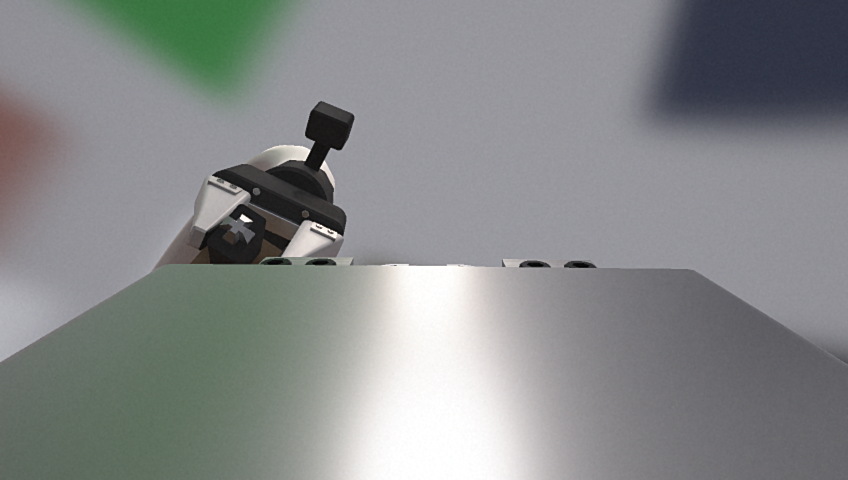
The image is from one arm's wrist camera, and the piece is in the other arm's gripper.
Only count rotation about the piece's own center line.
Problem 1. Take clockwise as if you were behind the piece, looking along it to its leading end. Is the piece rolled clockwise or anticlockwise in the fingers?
Anticlockwise
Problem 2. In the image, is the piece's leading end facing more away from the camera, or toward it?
Toward
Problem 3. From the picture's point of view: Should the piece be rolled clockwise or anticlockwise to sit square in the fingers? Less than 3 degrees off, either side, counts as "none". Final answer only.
Anticlockwise
